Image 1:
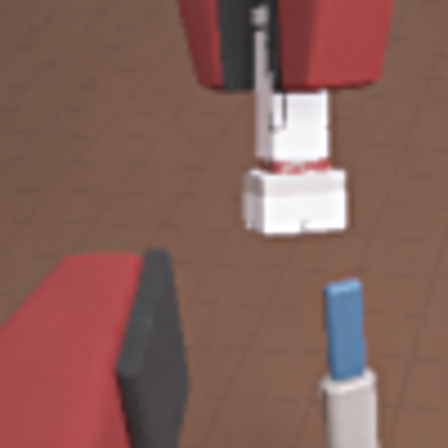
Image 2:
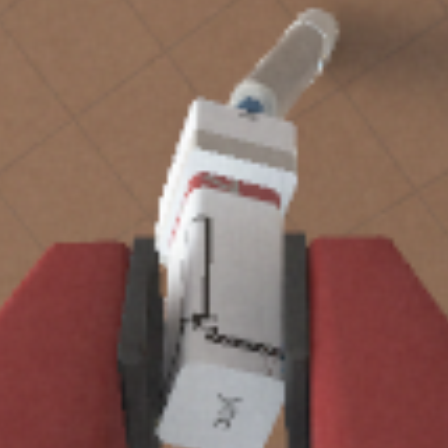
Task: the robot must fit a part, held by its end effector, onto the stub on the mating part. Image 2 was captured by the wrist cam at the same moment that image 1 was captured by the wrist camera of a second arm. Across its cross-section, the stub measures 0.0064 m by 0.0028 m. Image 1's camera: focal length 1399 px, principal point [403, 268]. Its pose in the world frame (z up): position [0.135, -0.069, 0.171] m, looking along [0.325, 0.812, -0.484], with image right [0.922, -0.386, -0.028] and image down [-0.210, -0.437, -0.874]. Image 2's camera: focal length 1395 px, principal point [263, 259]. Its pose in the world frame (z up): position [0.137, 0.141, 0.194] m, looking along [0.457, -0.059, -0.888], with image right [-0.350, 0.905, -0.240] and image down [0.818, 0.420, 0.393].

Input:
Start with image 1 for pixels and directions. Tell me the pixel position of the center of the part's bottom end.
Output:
[295, 227]
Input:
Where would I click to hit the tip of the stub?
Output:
[342, 283]
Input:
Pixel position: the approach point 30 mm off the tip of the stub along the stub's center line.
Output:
[332, 115]
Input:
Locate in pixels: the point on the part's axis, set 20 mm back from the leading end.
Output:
[291, 103]
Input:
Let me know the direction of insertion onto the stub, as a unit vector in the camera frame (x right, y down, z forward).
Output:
[0.03, 0.87, 0.48]
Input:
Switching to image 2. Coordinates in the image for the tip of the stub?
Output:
[204, 171]
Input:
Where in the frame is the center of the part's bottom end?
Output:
[226, 165]
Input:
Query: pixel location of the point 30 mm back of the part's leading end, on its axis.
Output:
[222, 368]
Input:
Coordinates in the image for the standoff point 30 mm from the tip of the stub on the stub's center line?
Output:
[112, 284]
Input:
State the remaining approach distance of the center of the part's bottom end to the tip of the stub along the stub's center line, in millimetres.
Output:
10.3 mm
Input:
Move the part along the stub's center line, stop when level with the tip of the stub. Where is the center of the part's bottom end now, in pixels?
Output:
[251, 133]
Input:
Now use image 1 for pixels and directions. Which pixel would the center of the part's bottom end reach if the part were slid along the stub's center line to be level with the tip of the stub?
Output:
[299, 282]
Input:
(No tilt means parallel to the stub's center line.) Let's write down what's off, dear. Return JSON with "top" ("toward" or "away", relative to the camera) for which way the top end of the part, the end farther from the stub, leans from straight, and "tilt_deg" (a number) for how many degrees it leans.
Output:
{"top": "away", "tilt_deg": 20}
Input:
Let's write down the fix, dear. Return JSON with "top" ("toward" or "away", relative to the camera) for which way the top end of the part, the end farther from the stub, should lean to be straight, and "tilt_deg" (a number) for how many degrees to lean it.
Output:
{"top": "toward", "tilt_deg": 20}
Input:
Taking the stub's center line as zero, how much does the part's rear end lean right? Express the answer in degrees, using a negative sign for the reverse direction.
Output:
+2
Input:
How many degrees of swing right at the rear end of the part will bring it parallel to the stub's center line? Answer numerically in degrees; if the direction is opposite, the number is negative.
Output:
-2
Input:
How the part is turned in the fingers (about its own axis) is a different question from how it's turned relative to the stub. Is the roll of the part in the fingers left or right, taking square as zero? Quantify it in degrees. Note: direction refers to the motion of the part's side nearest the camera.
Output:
Left, 19°
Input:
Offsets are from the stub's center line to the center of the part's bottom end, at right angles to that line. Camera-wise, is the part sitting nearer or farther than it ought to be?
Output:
farther
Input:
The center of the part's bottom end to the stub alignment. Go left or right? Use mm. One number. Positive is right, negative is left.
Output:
+7.0
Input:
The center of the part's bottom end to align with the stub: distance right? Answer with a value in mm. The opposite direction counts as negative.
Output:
+7.0
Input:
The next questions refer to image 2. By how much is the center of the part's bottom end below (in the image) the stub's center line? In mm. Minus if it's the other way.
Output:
-4.8
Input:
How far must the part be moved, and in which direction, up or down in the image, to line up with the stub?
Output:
4.8 mm down
